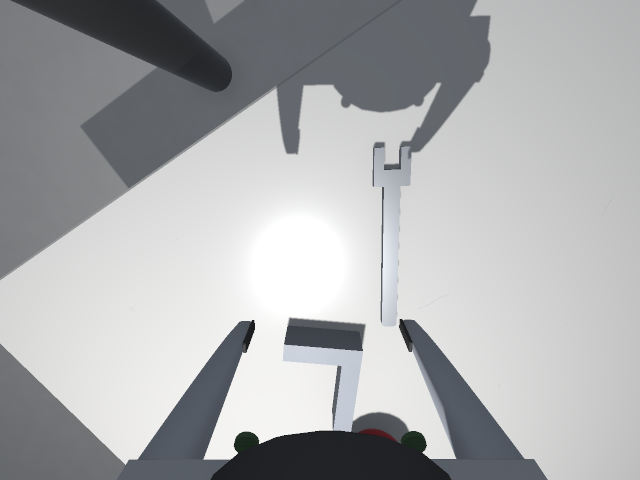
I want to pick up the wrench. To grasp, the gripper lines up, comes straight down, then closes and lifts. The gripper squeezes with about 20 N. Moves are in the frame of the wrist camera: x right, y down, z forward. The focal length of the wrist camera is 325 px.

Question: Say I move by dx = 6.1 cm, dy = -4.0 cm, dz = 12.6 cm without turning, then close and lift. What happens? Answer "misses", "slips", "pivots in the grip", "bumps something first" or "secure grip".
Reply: secure grip

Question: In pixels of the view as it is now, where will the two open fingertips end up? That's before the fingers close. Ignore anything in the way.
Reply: (355, 239) and (434, 238)

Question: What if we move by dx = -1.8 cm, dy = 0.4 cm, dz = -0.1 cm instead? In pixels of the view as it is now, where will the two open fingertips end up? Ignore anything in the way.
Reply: (215, 332) and (359, 331)

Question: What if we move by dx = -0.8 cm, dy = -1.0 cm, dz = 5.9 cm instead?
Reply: (261, 284) and (365, 283)
